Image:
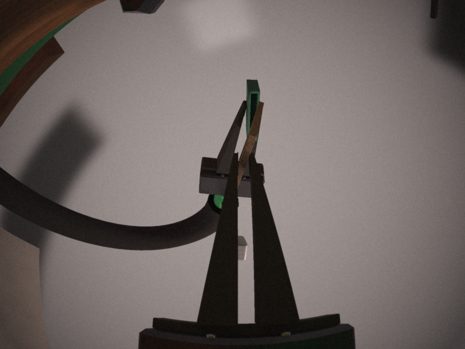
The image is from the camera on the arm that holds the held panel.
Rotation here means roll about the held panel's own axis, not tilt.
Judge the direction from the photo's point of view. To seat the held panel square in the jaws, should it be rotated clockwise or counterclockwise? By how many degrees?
15° counterclockwise

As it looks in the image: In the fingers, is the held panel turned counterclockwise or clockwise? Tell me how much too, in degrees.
15° clockwise

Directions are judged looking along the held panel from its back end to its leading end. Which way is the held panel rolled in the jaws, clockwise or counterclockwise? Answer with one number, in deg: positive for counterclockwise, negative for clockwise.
-15
